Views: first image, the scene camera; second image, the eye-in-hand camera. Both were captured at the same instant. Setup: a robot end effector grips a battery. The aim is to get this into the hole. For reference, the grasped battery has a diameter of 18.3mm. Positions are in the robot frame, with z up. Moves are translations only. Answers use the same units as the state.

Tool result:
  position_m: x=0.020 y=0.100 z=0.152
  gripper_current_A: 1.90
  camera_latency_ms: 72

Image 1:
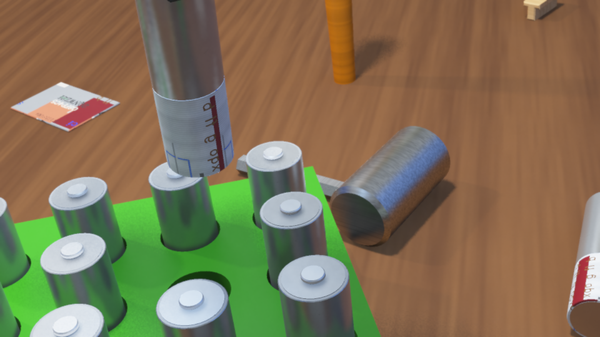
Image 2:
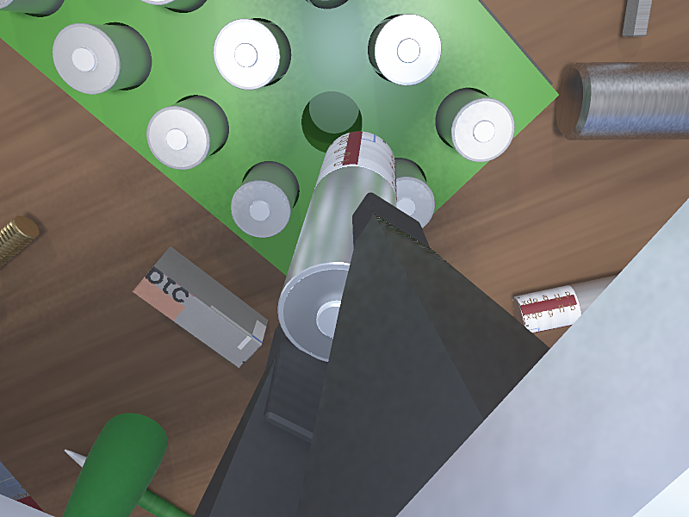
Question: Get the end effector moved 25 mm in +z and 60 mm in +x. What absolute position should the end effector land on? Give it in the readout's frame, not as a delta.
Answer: x=0.080 y=0.100 z=0.177
